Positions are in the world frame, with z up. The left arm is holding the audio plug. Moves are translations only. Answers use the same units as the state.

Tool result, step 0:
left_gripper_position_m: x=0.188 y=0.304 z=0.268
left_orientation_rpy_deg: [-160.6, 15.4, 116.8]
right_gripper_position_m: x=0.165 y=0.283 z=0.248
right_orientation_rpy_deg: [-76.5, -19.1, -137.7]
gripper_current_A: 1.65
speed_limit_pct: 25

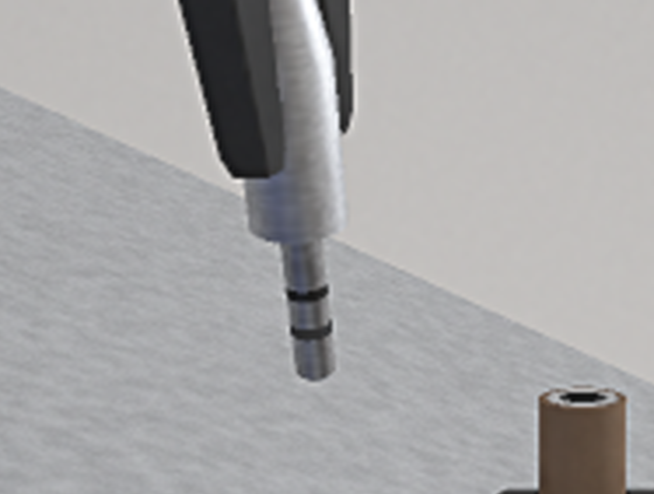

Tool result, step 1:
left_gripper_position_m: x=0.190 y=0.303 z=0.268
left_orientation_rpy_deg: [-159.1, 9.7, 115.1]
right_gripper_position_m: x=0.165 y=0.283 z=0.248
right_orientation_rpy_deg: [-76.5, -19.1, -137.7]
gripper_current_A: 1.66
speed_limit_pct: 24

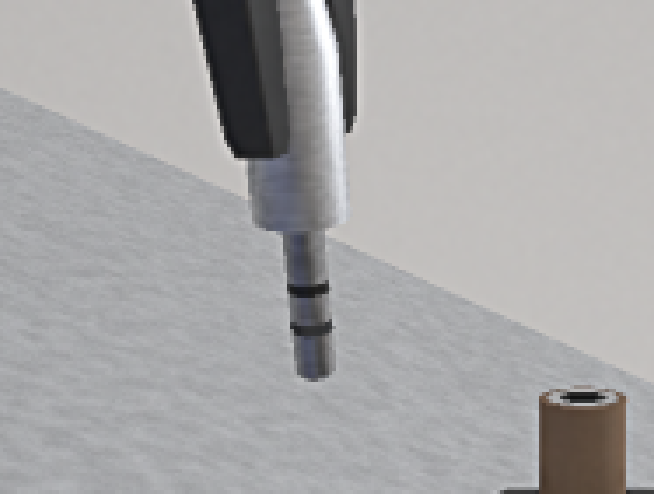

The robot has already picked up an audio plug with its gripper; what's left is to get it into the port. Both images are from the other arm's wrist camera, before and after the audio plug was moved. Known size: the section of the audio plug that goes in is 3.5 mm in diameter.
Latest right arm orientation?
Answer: [-76.5, -19.1, -137.7]
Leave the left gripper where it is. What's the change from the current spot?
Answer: x=0.000 y=0.000 z=0.000
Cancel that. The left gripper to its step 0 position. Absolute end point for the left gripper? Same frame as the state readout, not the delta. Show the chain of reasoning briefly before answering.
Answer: Now at x=0.190 y=0.303 z=0.268
Move by x=-0.002 y=0.001 z=0.000
x: 0.190 - 0.002 = 0.188
y: 0.303 + 0.001 = 0.304
z: 0.268 + 0.000 = 0.268
=> x=0.188 y=0.304 z=0.268
